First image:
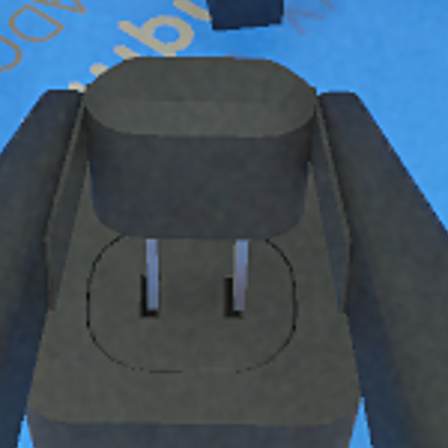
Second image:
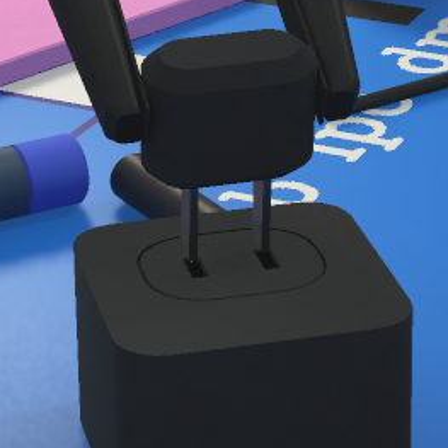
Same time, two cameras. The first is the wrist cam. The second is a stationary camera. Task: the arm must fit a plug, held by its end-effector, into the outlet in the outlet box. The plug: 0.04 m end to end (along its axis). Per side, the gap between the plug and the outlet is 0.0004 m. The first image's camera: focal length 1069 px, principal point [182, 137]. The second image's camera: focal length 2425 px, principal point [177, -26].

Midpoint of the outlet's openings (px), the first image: [191, 295]
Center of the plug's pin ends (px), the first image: [196, 296]
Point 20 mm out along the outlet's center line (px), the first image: [191, 218]
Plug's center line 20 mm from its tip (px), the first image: [198, 197]
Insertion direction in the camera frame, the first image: [0.01, 0.65, 0.76]
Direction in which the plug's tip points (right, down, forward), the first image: [-0.01, 0.77, 0.63]
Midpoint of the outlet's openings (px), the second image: [231, 263]
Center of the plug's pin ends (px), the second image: [224, 247]
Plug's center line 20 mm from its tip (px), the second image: [227, 151]
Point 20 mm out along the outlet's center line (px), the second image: [229, 156]
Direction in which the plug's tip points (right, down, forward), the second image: [-0.01, 0.87, 0.50]
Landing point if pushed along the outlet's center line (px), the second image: [225, 259]
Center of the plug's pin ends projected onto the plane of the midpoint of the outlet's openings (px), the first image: [196, 304]

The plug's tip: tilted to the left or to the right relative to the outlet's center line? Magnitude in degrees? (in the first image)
0.9° left

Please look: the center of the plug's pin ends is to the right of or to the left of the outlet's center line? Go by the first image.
Right

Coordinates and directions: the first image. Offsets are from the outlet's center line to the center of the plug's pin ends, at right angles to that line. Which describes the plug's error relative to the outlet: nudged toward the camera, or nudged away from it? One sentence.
It's nudged toward the camera.

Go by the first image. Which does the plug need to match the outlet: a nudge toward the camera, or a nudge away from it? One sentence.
It needs a nudge away from the camera.

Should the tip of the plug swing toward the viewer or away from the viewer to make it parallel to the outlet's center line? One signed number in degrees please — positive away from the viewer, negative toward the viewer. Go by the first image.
10.5

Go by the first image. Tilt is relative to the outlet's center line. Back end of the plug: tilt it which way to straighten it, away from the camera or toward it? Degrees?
Toward the camera, 10.5°

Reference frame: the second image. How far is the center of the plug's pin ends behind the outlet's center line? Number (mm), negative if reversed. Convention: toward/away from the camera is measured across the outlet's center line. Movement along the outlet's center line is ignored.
1.3

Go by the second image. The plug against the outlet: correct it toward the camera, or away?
toward the camera
